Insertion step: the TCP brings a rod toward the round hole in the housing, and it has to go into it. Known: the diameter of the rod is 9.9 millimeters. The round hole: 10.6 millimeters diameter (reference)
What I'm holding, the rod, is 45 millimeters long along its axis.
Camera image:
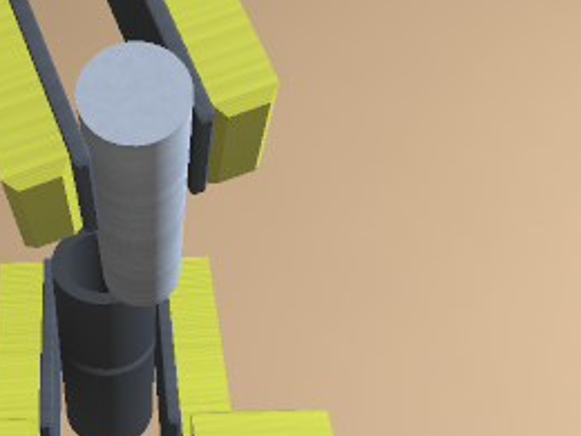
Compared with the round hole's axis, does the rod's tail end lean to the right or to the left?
left
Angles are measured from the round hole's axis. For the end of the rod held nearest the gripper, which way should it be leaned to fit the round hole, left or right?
right
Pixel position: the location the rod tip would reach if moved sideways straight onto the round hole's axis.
(103, 247)
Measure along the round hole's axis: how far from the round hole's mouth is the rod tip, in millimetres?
3.0 mm
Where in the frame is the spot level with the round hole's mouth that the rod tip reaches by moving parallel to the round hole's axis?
(141, 284)
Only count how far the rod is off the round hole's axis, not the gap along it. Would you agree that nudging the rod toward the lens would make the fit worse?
Yes
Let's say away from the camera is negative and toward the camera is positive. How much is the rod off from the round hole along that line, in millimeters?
+4.0 mm
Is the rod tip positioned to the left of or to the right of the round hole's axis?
right
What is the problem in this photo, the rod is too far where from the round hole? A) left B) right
B
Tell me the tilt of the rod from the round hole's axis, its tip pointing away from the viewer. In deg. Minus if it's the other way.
+21
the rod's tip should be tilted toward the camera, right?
yes
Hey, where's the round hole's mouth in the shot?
(104, 261)
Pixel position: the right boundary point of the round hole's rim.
(143, 261)
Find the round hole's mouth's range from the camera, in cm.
12.6 cm
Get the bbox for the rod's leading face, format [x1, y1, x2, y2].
[103, 234, 179, 306]
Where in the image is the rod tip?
(141, 270)
